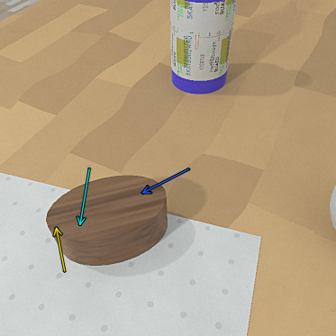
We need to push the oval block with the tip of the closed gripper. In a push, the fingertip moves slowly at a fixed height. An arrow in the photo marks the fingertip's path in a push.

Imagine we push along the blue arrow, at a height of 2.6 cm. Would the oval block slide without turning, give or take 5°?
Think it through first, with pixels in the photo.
The push goes from [188, 169] to [142, 192].
In the photo, it goes mostly left.
The center of mass is at [111, 219]. Projected to the push's height, it's at [109, 210].
The push's line passes through the center of mass.
Pushing left, through the center of mass, slides it with almost no turn.
Answer: Yes.
